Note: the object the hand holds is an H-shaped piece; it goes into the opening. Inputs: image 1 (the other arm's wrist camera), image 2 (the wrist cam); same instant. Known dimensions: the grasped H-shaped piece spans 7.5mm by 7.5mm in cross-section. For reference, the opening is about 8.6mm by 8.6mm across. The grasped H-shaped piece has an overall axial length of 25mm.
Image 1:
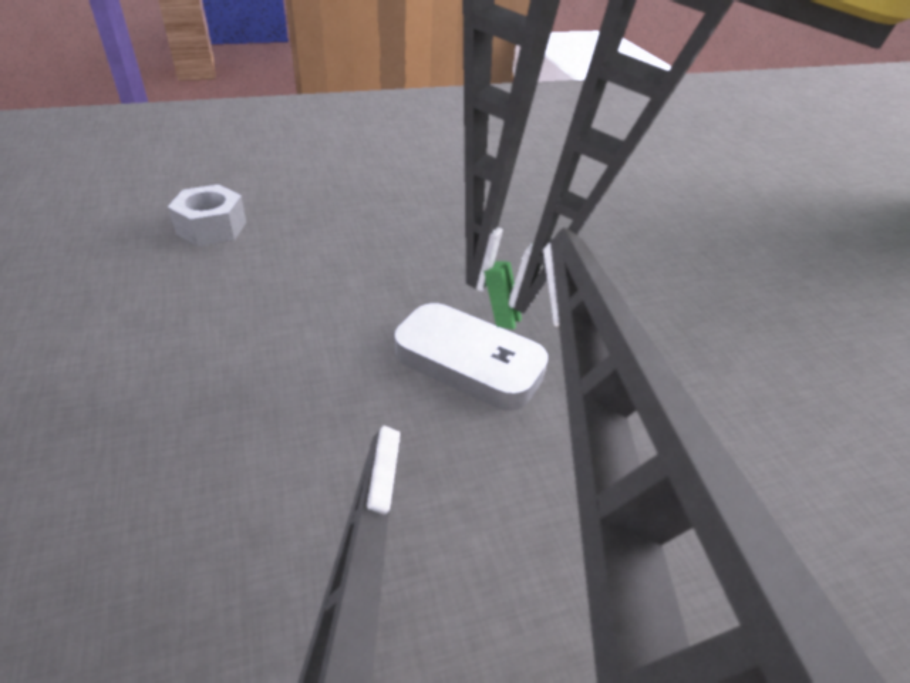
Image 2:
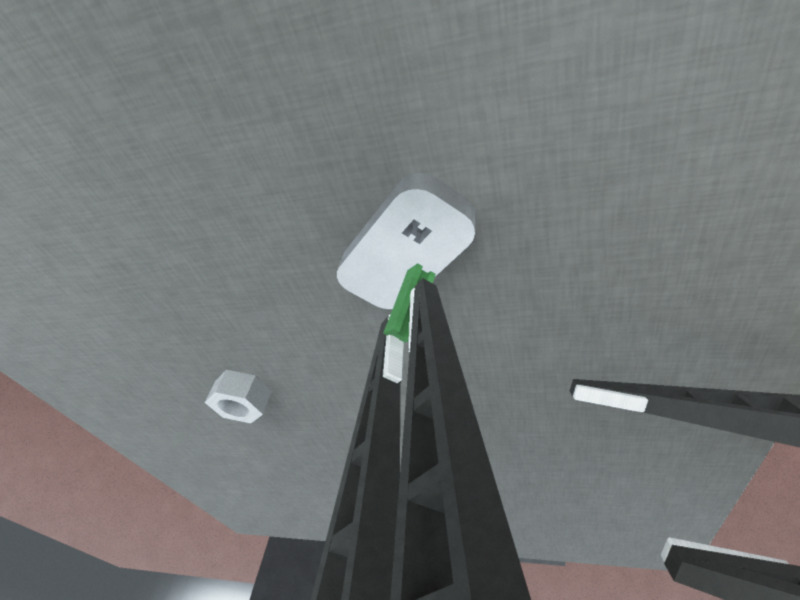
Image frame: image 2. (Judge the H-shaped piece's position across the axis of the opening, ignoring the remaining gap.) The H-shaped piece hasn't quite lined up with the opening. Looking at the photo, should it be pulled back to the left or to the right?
It should be pulled back to the left.
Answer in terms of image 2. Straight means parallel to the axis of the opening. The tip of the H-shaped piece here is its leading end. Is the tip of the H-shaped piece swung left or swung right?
It's swung right.
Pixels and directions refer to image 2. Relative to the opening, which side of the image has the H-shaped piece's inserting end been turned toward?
Right
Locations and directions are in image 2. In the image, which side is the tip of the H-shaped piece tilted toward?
Right
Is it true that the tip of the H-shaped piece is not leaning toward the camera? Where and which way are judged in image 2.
No
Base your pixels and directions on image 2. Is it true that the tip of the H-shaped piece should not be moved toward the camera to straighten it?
Yes
